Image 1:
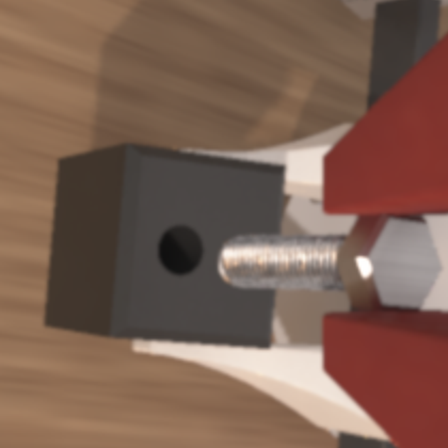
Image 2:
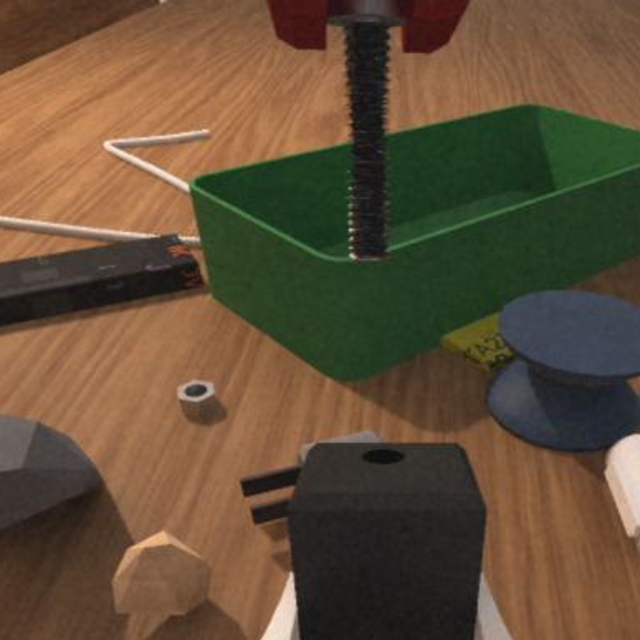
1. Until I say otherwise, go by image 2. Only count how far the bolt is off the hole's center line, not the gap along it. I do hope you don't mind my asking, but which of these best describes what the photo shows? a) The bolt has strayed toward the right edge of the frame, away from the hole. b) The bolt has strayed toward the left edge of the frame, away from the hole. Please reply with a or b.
b
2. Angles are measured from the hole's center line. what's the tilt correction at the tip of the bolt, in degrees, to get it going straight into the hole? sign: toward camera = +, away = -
+6°
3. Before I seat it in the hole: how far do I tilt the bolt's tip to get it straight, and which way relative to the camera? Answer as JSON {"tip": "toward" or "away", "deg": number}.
{"tip": "toward", "deg": 6}
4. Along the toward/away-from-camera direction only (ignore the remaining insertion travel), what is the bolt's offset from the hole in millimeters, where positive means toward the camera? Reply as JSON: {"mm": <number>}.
{"mm": -6}
